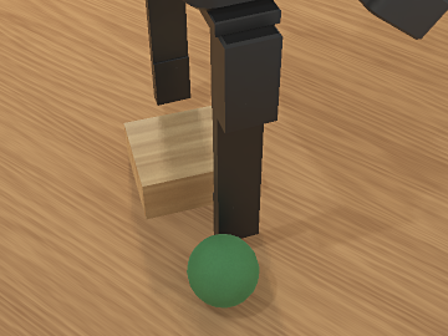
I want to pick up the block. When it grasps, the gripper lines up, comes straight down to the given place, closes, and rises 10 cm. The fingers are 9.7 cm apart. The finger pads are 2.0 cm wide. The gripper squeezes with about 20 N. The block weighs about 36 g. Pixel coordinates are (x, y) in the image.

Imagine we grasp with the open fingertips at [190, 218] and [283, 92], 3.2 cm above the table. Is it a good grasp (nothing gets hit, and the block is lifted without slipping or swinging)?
No
